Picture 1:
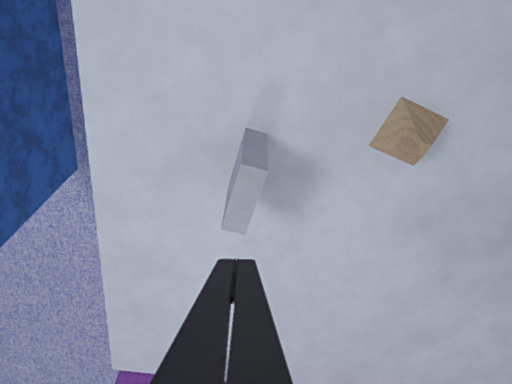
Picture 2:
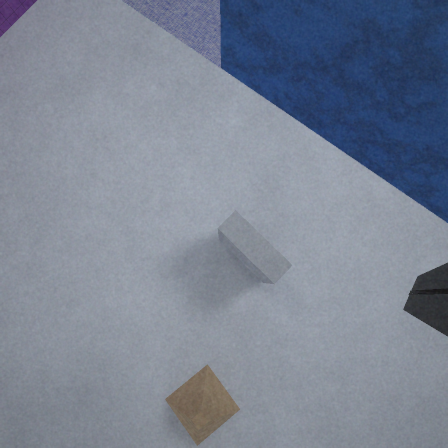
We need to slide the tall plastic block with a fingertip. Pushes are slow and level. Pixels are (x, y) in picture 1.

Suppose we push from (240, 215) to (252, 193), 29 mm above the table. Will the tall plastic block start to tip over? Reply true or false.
false

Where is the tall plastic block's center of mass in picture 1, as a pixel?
(245, 178)
